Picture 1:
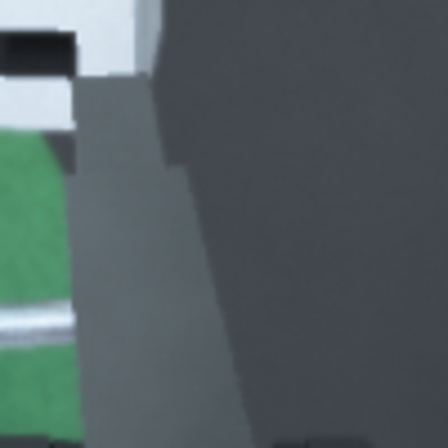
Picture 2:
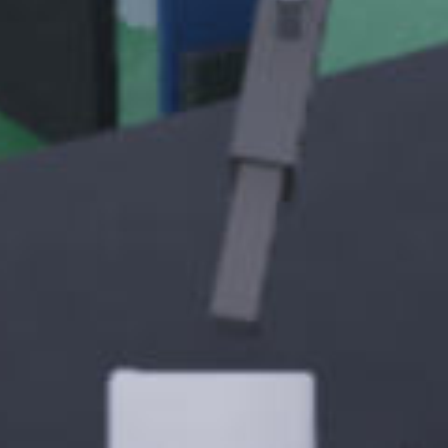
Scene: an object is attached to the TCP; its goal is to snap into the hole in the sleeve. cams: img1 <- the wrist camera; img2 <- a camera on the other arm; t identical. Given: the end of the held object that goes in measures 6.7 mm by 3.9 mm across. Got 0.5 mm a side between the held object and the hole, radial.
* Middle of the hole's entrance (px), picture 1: (35, 54)
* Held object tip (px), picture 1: (109, 92)
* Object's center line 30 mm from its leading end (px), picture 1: (147, 335)
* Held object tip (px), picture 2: (232, 327)
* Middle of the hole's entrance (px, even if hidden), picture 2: (216, 378)
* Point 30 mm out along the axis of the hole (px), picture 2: (219, 30)
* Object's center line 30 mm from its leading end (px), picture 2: (290, 29)
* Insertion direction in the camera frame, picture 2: [0.00, 0.95, -0.32]
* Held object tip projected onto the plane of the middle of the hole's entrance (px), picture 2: (232, 381)
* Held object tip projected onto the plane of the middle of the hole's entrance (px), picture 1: (115, 67)
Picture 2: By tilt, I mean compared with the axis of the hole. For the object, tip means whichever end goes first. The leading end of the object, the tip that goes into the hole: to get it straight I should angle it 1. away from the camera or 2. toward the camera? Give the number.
1
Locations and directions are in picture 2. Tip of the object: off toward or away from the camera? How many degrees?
Toward, 11°
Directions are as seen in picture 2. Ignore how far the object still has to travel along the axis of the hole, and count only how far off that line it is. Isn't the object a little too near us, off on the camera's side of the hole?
No
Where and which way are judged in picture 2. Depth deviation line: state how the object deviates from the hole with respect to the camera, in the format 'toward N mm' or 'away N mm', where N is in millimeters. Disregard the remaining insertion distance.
away 7.1 mm
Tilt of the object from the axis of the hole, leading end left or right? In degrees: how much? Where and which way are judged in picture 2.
Left, 10°
